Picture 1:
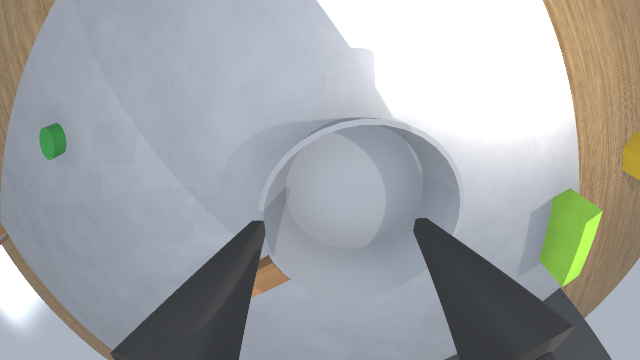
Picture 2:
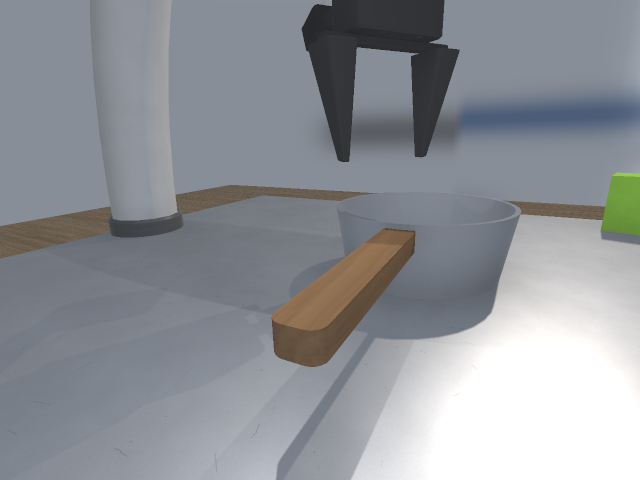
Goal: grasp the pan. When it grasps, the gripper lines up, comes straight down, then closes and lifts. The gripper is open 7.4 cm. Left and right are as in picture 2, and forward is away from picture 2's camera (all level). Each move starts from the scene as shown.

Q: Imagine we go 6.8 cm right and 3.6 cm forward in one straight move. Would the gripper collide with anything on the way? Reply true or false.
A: false

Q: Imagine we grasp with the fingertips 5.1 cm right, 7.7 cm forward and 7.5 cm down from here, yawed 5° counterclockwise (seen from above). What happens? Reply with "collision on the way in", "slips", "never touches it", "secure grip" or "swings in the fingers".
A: collision on the way in

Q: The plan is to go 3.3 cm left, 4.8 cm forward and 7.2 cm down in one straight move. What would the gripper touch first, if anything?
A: The pan

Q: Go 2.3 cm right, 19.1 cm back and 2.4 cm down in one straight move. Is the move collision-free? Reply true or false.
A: true

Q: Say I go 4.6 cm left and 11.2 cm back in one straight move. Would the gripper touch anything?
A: No.
